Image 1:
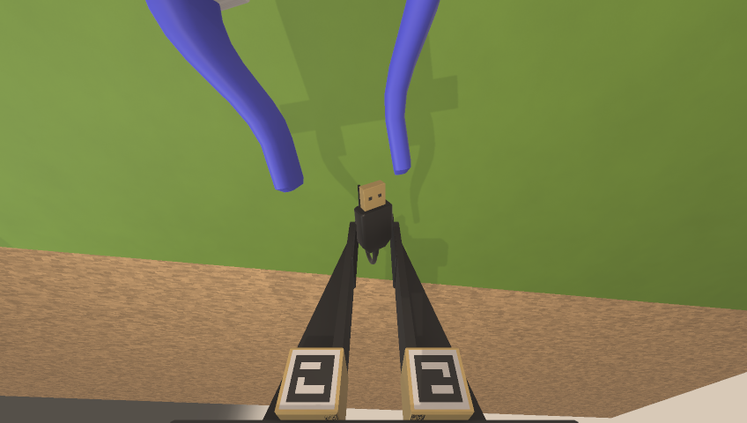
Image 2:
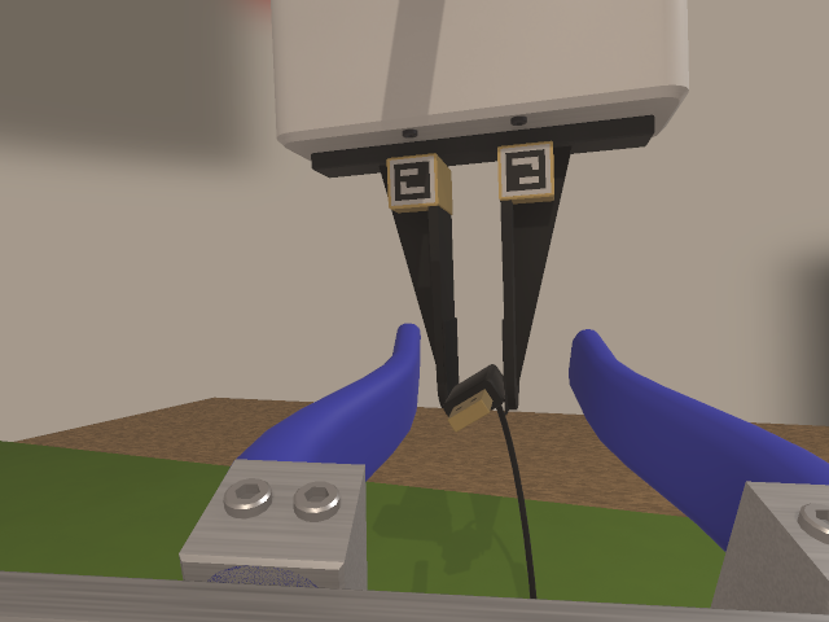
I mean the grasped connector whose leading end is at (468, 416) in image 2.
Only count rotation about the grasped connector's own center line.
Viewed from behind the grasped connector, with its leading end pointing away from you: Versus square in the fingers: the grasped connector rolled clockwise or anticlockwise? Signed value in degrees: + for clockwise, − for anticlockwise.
31
